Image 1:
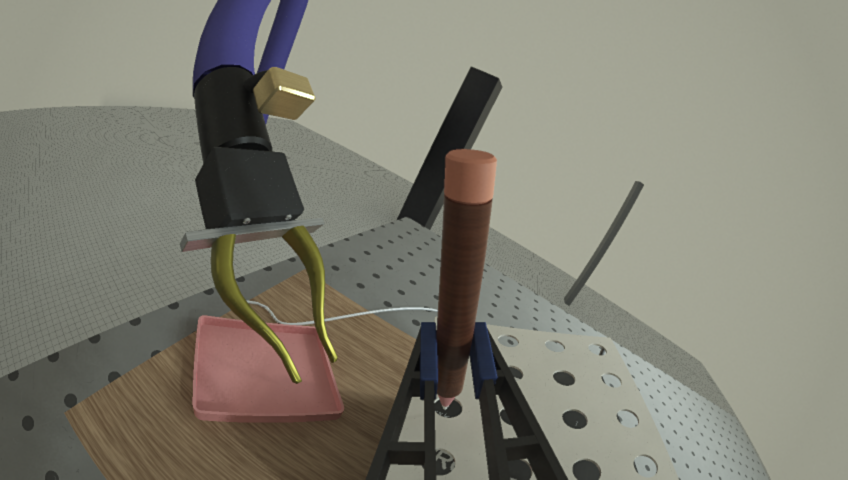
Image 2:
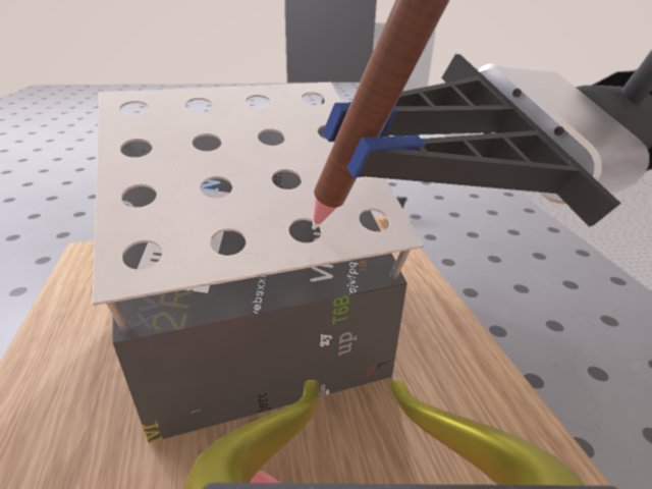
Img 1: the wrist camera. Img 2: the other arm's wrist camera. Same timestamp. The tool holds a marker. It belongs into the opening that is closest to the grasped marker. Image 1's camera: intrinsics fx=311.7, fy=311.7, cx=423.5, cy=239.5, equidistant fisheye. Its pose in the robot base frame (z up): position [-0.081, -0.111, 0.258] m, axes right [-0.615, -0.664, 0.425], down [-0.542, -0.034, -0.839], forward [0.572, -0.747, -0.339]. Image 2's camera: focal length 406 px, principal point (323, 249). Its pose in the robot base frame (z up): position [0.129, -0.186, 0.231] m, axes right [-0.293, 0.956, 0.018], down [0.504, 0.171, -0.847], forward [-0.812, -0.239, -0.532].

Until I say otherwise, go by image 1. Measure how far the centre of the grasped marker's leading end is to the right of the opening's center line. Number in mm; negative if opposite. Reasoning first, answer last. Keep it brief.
Leading end at (444, 408), opening at (448, 406)
Gap along the axis ≈ 2.4 mm
Pushed straight in, it lands at (444, 411)
Its miss has a component of 2.7 px to the left
Scale that way ≈ 1.7 px/mm
Offset = 2.7 / 1.7 = 1.6 mm
So: -1.6
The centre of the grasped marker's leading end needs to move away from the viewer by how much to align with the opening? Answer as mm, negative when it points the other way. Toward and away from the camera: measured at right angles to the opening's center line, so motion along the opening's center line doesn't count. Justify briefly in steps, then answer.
Image 1: leading end at (444, 408), opening at (448, 406)
Image 2: leading end at (313, 228), opening at (305, 230)
Let g be the gap along the axis, d the offset away from image 1's camera, and s the offset to the right in image 1
s ≈ -1.6 mm
In image 1 it looks -1.4 mm out along the axis: 0.67 g + 0.74 d = -1.4
In image 2 it looks 1.5 mm out along the axis: 0.66 g - 0.26 d + 0.7 s = 1.5
Solving: g = 2.4 mm, d = -4.0 mm
So: 4.0
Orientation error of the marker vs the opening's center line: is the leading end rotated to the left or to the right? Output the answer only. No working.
Right
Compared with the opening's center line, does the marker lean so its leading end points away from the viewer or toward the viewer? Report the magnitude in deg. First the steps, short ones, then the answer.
Leading end at (444, 408)
50 mm back along its center line: (451, 355)
If it were straight, that would be at (458, 342)
The difference has a component of 12.4 px toward the viewer
At about 1.24 px/mm, that's 12.4 / 1.24 = 10.0 mm
Its back end leans asin(10.0 / 50) = 12° that way, so its leading end points away from the viewer
So: Away, 12 degrees
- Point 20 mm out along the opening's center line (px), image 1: (452, 383)
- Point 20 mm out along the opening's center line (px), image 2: (309, 203)
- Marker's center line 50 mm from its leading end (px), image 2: (348, 154)
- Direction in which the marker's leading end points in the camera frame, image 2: [-0.32, 0.61, 0.72]
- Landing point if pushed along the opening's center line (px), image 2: (313, 231)
